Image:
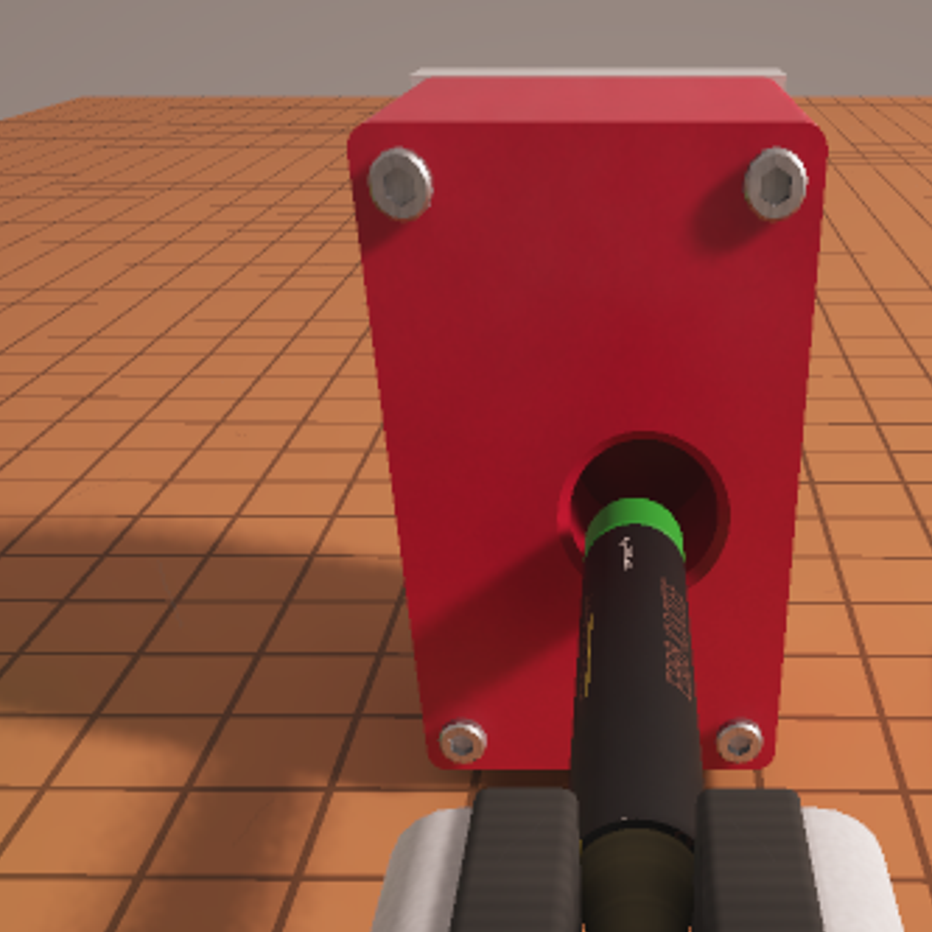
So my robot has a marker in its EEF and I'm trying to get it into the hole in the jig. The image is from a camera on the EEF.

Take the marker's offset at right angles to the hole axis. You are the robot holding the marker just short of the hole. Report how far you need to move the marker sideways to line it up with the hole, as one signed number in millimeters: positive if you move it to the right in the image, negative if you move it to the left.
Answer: +1.3 mm

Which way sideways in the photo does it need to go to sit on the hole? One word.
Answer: right

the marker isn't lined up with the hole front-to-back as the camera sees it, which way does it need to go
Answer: forward, toward the camera

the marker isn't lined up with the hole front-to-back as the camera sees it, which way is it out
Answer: back, away from the camera
